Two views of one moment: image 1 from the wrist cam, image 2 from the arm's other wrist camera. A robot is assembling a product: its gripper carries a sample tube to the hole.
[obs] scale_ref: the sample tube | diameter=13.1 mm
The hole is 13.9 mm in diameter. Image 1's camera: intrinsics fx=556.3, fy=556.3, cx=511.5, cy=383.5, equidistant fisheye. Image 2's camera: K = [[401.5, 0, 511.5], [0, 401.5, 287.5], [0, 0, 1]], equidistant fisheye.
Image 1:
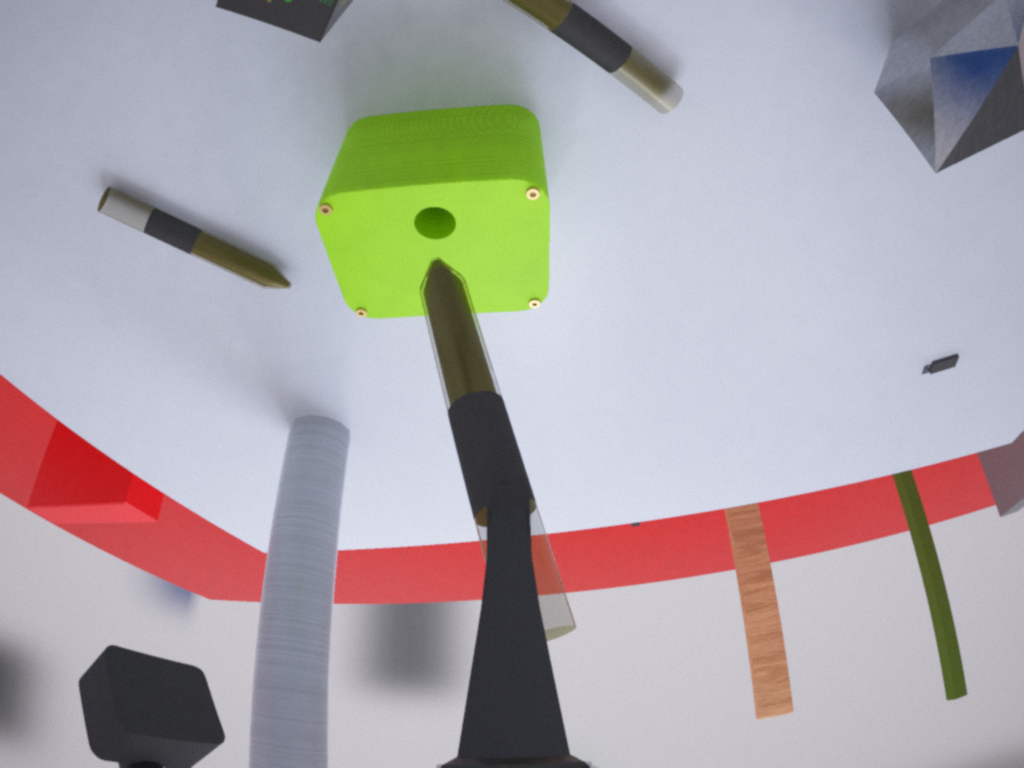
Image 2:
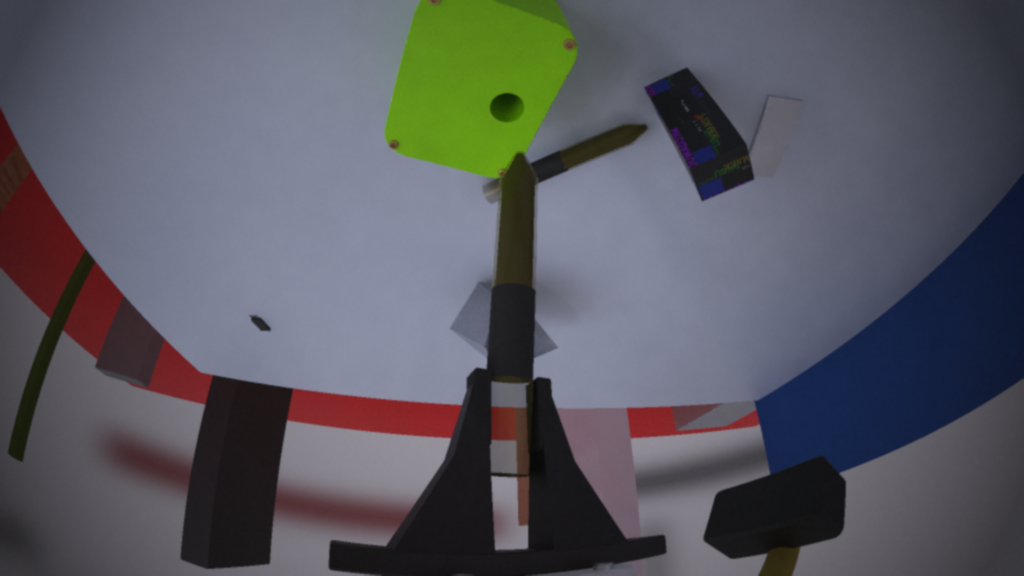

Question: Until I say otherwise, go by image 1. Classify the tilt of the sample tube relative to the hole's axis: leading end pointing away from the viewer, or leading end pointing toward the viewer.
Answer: Away
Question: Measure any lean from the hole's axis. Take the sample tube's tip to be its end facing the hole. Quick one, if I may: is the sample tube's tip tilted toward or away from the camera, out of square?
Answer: Away
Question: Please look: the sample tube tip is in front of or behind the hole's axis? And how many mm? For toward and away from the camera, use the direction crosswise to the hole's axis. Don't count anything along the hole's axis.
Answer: 6.4 mm in front
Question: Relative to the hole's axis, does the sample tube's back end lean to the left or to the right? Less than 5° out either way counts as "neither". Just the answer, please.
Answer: Right
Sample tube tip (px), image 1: (436, 261)
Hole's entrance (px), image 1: (435, 223)
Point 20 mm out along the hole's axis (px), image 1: (430, 264)
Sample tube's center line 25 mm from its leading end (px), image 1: (452, 321)
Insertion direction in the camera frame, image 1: [-0.02, -0.82, 0.57]
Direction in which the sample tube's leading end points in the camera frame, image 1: [-0.26, -0.77, 0.58]
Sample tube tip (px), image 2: (520, 153)
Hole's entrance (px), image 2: (507, 107)
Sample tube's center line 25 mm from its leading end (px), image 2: (517, 211)
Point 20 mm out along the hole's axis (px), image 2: (507, 134)
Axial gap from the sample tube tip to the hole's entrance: 25.4 mm
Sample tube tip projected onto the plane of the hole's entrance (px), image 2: (517, 118)
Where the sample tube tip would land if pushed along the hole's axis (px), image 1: (441, 208)
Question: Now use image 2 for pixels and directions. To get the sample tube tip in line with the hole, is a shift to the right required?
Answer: No
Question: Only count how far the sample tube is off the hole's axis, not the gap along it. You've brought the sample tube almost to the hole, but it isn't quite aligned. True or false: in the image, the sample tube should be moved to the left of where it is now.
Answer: True
